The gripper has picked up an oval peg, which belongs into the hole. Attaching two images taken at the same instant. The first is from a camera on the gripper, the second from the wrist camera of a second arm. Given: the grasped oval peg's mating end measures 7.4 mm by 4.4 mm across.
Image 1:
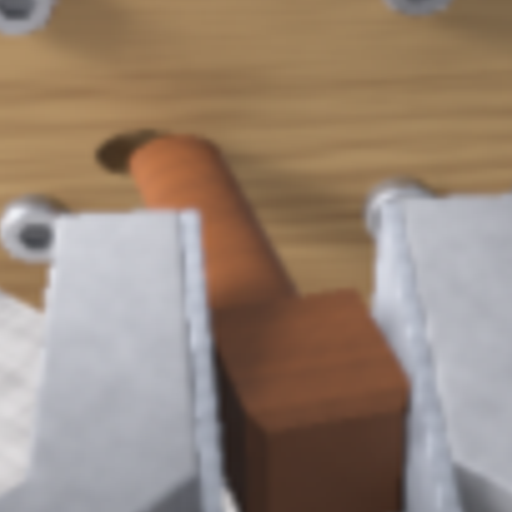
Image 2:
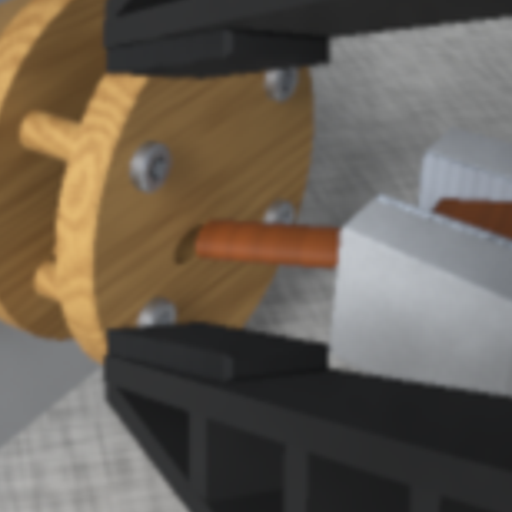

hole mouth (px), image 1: [143, 153]
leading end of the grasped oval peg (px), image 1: [175, 160]
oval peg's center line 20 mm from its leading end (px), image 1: [239, 286]
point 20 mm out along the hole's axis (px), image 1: [153, 318]
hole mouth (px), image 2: [191, 244]
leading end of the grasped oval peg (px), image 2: [207, 238]
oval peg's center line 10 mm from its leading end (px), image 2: [279, 243]
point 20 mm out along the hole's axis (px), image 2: [325, 291]
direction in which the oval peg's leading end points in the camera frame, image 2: [-0.89, -0.05, 0.46]
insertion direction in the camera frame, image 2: [-0.80, -0.26, 0.53]
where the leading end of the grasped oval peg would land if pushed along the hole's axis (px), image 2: [202, 236]
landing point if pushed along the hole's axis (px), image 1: [175, 153]
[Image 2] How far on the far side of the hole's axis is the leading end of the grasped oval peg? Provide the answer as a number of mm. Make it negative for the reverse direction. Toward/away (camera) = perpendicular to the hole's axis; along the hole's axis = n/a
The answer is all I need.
2
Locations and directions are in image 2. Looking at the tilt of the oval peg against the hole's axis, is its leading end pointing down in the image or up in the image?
down
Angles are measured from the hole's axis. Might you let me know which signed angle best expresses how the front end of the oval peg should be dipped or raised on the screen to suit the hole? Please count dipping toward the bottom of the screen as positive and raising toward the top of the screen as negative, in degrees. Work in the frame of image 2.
-13.3°
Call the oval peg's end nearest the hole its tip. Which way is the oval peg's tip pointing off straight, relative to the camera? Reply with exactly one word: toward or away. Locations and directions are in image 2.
toward
